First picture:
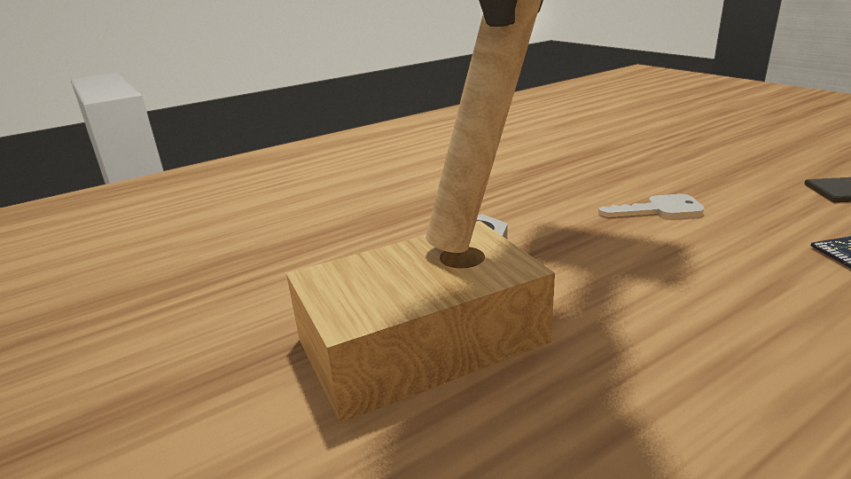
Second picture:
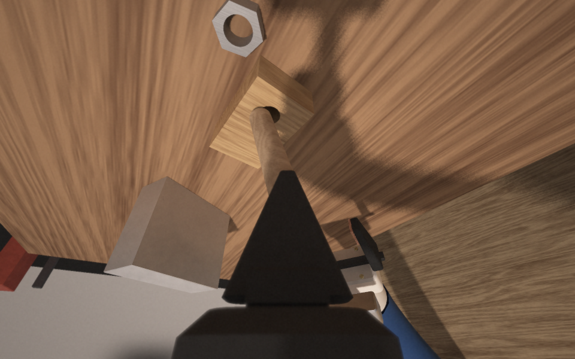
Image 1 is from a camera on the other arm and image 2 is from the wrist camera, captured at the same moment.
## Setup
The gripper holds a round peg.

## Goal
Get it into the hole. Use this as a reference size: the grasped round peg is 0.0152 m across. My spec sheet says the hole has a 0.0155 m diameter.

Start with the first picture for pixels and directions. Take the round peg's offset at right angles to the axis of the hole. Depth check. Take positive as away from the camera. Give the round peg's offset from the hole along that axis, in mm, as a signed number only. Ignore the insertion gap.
+3
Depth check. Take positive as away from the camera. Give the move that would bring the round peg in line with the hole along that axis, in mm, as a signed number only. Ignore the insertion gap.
-3
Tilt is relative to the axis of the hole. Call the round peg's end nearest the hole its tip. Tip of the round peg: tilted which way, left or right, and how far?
17° to the left
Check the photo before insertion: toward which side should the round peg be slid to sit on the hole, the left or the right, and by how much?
The right, 5 mm
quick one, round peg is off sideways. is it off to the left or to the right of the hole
to the left
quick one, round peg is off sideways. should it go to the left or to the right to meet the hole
to the right
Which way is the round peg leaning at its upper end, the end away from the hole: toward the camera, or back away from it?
Back away from it
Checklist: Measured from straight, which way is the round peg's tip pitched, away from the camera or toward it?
The tip is pitched 3° toward the camera.
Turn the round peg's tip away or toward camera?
away
